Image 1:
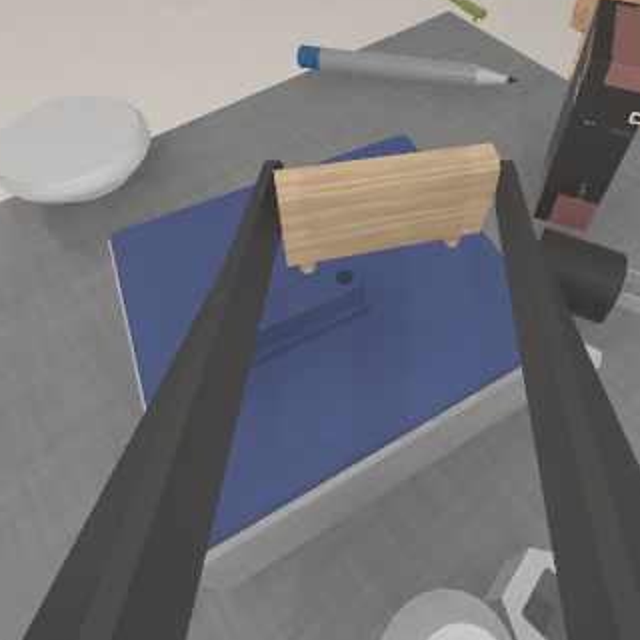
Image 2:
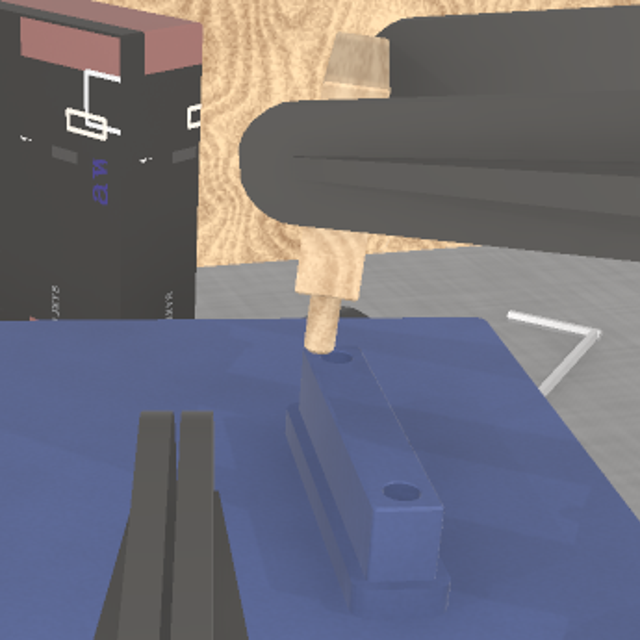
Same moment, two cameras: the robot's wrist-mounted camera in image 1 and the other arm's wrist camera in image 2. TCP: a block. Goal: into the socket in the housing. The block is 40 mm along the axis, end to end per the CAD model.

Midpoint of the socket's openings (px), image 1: x=272, y=308
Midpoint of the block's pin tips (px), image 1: x=382, y=254
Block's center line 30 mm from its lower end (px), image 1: x=390, y=193
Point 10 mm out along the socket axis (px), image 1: x=266, y=290
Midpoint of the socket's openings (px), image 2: x=366, y=417
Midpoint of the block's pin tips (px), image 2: x=324, y=306
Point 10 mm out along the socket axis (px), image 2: x=372, y=353
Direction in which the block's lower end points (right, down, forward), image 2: [-0.11, 0.90, 0.43]
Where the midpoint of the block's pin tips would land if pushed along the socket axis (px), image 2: x=323, y=326
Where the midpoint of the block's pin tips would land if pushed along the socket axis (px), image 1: x=382, y=260
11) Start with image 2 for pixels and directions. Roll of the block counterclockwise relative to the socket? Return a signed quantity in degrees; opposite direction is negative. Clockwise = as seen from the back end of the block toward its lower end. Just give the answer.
-13
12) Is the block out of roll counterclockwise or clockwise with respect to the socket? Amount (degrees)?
Clockwise, 13 degrees
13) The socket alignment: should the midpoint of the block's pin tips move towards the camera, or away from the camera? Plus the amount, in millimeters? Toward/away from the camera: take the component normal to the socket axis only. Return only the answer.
Towards, 34 mm
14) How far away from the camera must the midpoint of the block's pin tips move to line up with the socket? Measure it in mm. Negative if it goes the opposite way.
-34
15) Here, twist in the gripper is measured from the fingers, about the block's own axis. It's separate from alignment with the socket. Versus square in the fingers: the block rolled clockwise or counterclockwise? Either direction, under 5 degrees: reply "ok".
Counterclockwise
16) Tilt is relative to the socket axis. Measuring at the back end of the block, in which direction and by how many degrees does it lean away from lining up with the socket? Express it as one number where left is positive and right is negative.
-4°
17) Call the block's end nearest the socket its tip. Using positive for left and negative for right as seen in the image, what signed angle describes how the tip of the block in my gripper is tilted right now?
4°
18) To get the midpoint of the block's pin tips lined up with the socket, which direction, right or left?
Right
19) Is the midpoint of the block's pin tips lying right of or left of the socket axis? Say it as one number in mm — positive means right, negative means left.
-8
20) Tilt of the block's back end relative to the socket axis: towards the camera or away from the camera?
Away
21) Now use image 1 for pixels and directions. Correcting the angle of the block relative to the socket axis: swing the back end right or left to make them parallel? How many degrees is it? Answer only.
Left, 4 degrees
